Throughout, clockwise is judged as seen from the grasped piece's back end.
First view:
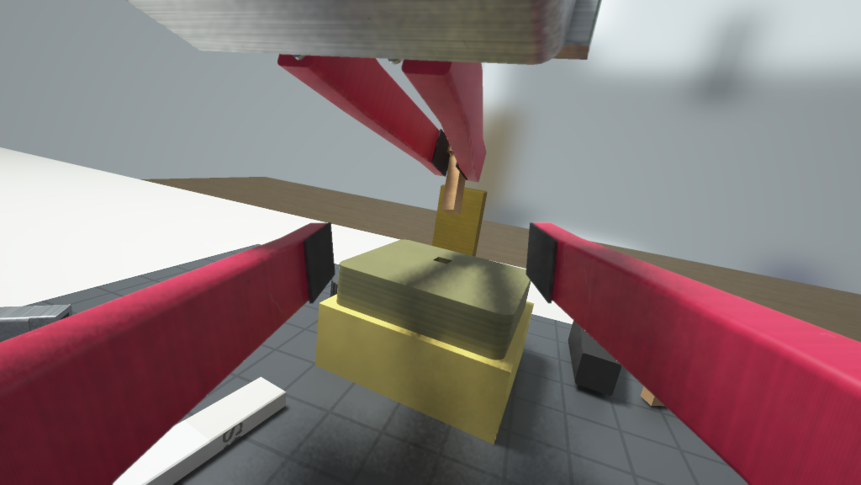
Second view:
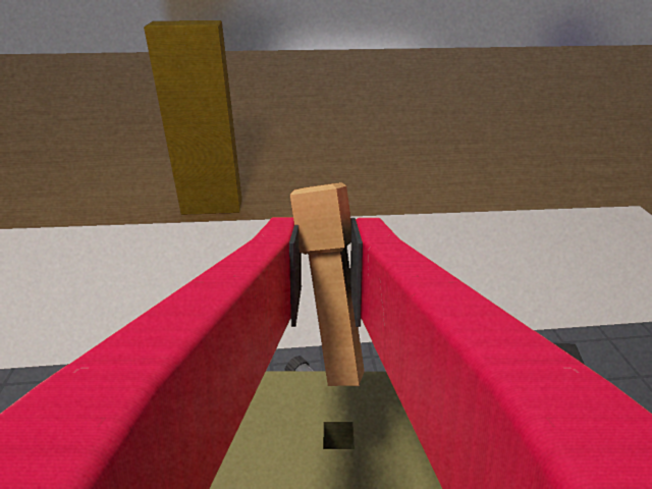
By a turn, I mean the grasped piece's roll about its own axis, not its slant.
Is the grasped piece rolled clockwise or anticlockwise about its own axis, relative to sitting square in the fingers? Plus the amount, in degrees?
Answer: 14.6° clockwise
